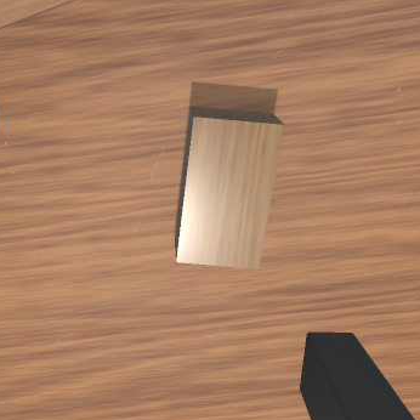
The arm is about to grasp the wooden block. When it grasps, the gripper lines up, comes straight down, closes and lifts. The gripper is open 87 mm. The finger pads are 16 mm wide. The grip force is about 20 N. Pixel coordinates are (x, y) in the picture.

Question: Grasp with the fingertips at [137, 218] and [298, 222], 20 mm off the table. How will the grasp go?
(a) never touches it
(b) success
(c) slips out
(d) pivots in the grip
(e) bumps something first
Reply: b
